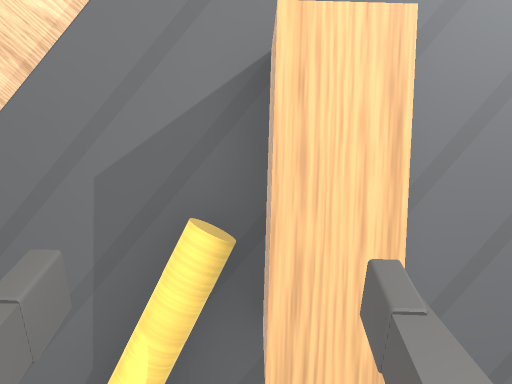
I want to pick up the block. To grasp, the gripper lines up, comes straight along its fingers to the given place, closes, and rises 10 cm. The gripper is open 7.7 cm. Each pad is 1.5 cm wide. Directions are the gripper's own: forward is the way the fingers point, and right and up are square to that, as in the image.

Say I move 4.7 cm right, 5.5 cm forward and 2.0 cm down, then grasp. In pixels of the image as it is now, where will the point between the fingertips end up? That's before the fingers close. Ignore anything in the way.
(347, 245)

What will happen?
The fingers miss it, and close on air.

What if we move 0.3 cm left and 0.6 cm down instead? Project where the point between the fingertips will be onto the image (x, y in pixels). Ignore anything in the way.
(205, 301)

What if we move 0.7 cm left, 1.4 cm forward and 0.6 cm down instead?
(198, 272)
